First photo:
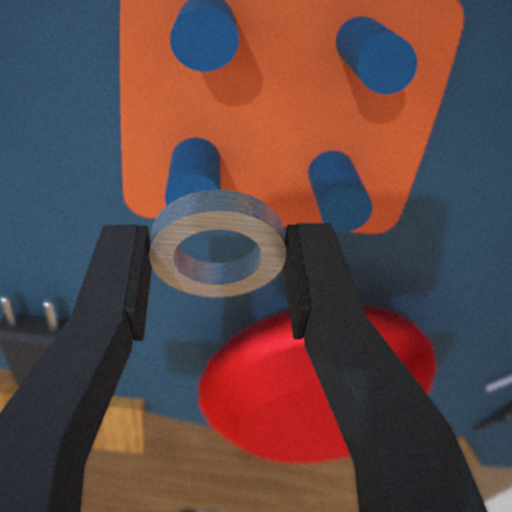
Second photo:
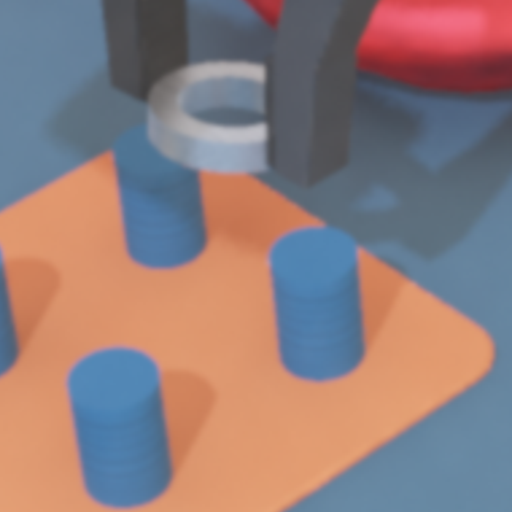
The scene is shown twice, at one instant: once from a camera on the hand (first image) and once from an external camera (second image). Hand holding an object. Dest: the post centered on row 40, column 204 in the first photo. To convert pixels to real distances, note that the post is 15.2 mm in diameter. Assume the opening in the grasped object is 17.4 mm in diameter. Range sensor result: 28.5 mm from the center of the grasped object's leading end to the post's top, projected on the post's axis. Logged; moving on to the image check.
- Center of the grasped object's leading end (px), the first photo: (217,236)
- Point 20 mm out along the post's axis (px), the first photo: (202,65)
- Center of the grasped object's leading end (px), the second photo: (230,132)
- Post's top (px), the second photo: (113,377)
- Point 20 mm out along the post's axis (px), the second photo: (98,282)
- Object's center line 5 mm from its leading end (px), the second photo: (231,105)
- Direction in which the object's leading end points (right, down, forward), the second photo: [-0.04, 0.88, 0.48]
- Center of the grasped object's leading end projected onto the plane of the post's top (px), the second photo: (245,268)
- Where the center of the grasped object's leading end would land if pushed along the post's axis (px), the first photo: (216,167)

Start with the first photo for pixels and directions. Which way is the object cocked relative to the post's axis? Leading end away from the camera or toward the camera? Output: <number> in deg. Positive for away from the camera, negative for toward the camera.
-10

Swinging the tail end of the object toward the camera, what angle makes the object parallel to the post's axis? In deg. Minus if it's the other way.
10

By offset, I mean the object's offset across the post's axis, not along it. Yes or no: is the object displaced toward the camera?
No
